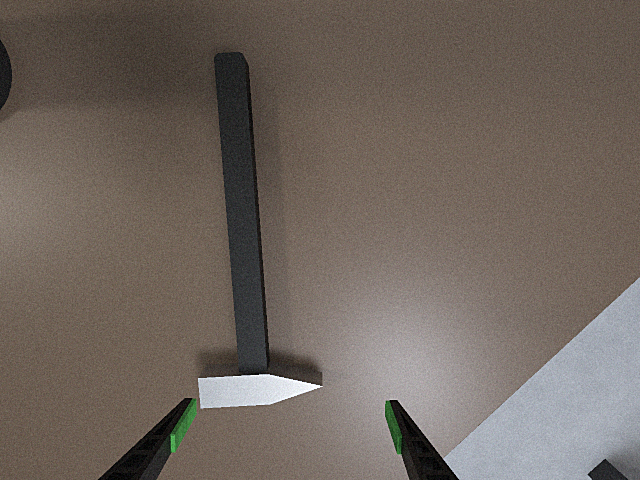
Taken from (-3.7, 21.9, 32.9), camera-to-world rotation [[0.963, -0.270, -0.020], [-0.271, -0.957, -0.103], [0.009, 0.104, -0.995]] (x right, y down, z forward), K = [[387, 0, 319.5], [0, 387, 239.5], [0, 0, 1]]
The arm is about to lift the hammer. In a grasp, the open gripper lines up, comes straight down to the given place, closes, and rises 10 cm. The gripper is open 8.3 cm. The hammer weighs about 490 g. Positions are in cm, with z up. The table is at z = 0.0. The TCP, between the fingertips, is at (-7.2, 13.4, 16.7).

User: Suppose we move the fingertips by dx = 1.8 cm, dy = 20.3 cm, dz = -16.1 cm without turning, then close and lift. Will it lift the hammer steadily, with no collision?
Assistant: No.

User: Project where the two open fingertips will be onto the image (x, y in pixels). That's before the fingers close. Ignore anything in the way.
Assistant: (203, 61) and (307, 63)

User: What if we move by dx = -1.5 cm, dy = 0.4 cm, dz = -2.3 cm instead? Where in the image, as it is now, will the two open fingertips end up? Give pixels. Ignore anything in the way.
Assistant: (179, 381) and (345, 382)
